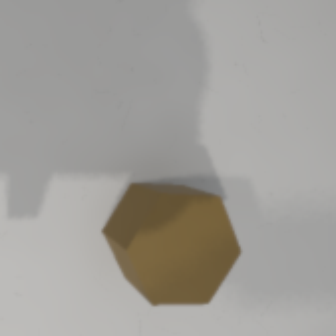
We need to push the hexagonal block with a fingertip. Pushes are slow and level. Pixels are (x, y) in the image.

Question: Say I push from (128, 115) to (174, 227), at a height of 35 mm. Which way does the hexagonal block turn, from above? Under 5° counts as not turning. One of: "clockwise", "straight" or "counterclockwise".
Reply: straight
